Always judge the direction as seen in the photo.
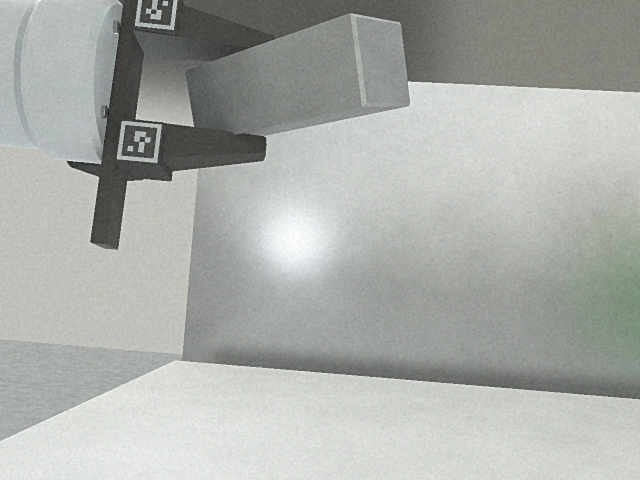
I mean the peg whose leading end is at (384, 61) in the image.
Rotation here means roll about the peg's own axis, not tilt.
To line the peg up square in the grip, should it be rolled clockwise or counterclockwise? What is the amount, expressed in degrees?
clockwise, 19 deg
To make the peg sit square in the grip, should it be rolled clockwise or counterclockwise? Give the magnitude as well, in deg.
clockwise, 19 deg
